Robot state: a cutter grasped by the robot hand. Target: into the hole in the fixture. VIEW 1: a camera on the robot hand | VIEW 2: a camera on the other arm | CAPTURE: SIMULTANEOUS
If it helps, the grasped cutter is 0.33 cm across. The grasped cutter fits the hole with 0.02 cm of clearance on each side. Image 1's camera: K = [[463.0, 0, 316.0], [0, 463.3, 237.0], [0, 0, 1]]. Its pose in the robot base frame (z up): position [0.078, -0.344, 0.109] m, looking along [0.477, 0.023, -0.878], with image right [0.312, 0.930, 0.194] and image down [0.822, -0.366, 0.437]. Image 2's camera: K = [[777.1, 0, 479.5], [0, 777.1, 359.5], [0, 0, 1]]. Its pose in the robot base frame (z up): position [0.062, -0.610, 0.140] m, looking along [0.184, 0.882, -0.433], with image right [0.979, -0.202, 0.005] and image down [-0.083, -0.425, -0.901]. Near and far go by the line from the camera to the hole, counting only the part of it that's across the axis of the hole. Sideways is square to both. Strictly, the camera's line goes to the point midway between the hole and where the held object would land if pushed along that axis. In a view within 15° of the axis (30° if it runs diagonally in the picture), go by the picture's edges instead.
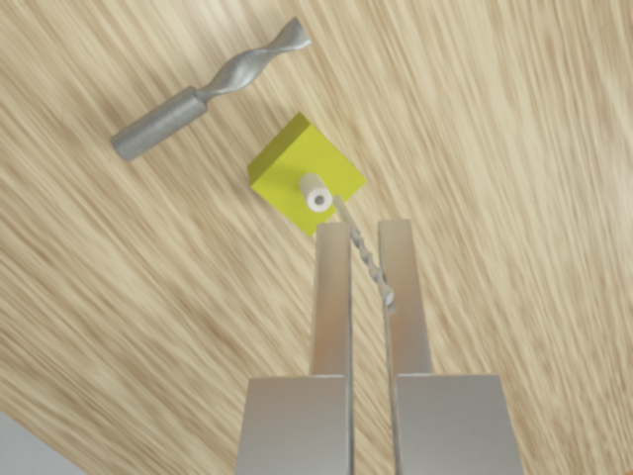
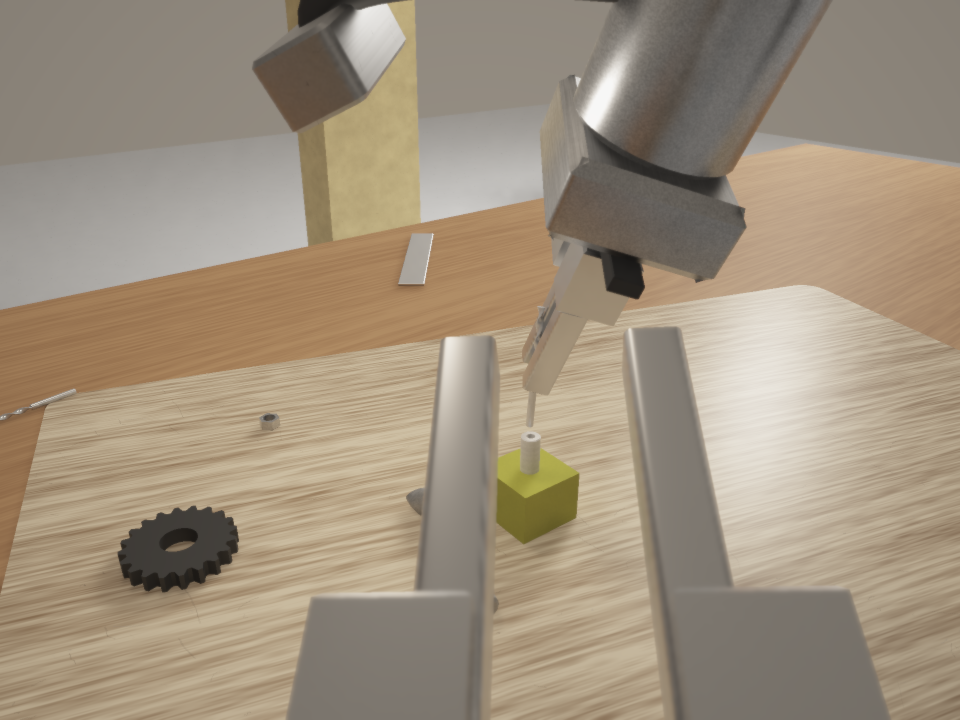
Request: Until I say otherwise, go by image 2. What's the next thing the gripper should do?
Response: Swing the cutter's tail end 3 degrees left, pivoting on its leading end. Shift the cutter 0.1 cm right and 0.5 cm toward the camera. Then guide it straight in.
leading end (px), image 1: (336, 198)
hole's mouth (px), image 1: (319, 200)
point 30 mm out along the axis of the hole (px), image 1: (340, 240)
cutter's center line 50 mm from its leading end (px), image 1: (381, 284)
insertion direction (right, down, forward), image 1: [-0.19, -0.44, 0.88]
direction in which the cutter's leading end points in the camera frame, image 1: [-0.18, -0.49, 0.86]
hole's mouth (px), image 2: (530, 436)
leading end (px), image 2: (529, 426)
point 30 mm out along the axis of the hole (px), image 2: (533, 373)
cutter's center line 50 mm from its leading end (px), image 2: (539, 320)
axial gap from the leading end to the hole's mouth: 0.2 cm
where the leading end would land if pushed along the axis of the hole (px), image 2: (529, 429)
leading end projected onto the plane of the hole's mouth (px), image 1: (335, 196)
